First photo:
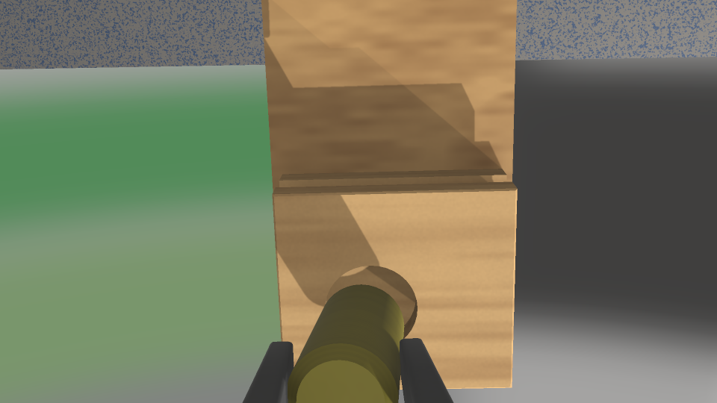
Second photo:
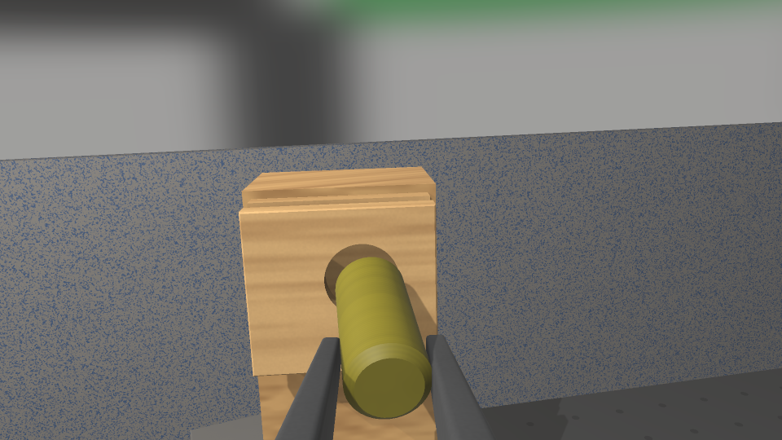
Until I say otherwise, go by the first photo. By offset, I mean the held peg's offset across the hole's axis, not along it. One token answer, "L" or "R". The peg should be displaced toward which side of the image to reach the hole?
R

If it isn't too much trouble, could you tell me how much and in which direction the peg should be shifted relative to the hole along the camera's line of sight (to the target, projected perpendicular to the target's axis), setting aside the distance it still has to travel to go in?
0.7 mm toward the camera

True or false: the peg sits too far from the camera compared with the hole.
True

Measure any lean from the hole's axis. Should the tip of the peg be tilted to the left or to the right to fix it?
The tip should be tilted to the left.

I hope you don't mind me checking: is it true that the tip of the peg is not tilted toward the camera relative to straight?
Yes
